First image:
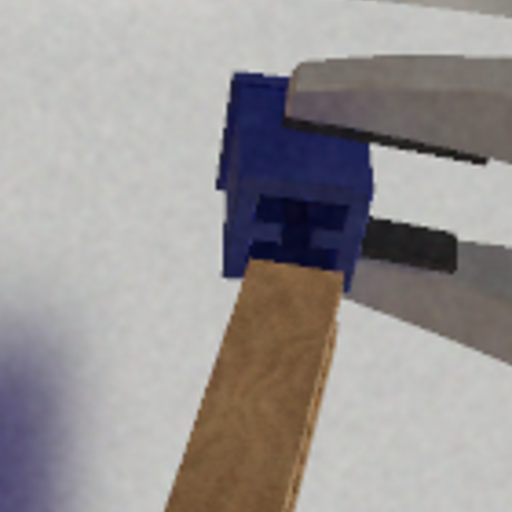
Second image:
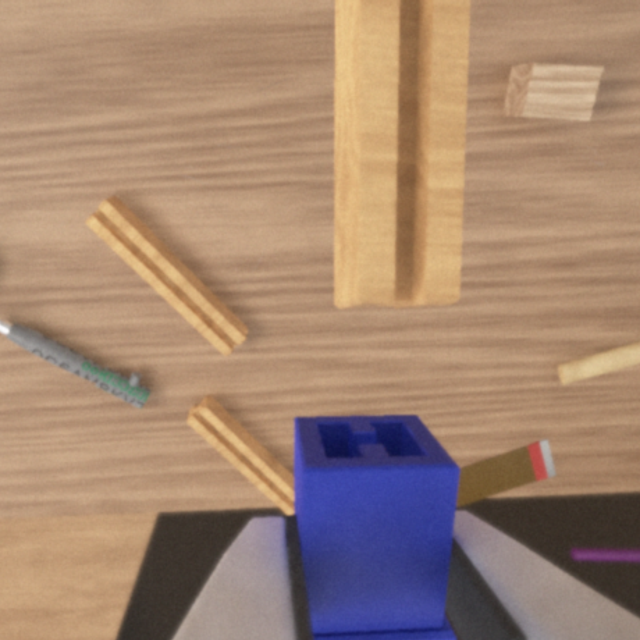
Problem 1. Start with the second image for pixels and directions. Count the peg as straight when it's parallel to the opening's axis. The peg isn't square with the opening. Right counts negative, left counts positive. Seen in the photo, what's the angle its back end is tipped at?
2°
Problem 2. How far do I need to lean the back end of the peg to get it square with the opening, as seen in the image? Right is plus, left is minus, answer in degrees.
2°
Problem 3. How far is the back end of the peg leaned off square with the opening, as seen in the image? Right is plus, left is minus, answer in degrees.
-2°
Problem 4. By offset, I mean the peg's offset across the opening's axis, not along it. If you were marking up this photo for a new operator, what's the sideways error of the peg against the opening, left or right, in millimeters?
Right, 2.3 mm
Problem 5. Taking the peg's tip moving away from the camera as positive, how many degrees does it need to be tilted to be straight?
11°
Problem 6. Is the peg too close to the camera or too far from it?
Too far
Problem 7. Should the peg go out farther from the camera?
No
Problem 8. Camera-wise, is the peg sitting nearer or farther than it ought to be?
farther
